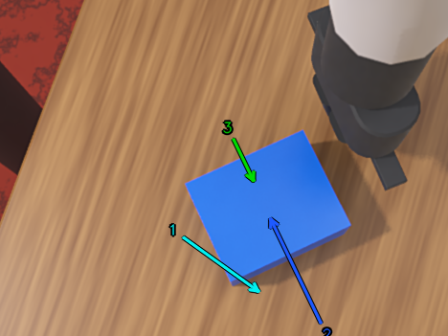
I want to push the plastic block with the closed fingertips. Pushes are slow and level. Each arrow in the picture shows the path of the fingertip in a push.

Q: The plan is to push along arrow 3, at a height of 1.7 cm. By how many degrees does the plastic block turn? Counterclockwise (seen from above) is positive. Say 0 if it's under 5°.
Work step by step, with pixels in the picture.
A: The push goes from (233, 139) to (253, 180).
In the picture, it goes mostly down.
The center of mass is at (266, 209).
The push's line passes through the center of mass.
Pushing down, through the center of mass, slides it with almost no turn.
Answer: 0
